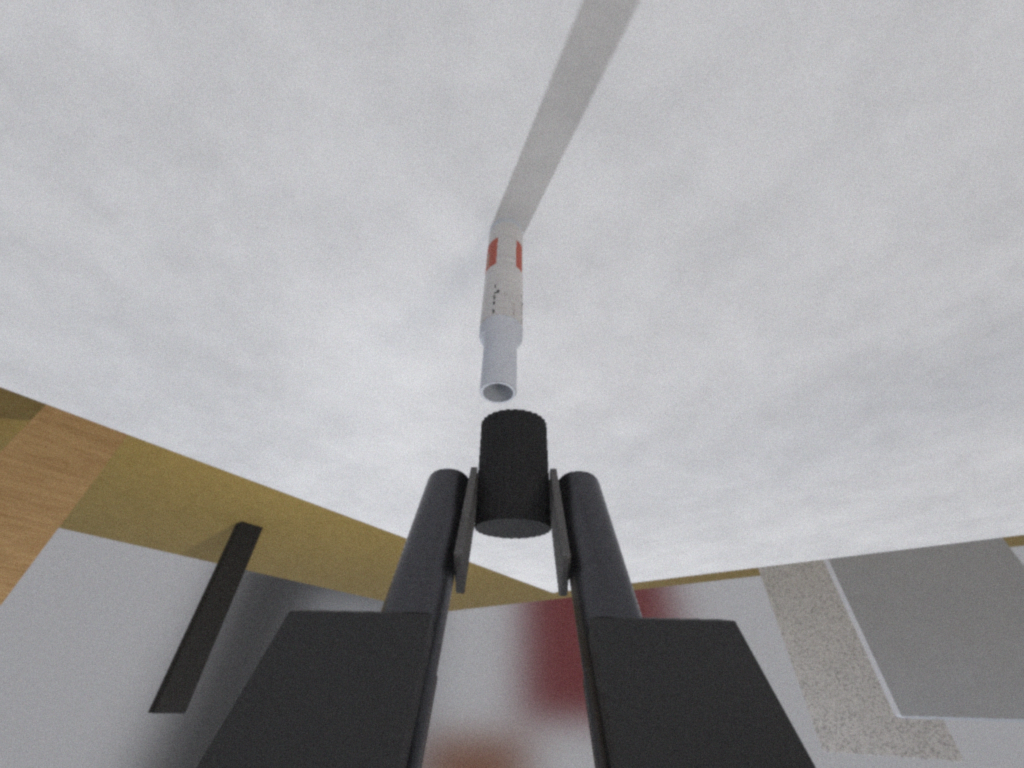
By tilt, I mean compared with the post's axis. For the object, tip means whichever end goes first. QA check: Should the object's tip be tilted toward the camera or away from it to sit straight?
The tip should be tilted 4° away from the camera.
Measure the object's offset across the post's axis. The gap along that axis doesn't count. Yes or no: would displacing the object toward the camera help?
No
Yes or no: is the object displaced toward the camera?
Yes
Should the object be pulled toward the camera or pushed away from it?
pushed
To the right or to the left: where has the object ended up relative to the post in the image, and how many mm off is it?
To the right, 5 mm
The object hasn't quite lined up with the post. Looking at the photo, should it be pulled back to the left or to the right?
It should be pulled back to the left.
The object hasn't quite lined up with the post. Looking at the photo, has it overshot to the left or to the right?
It has overshot to the right.
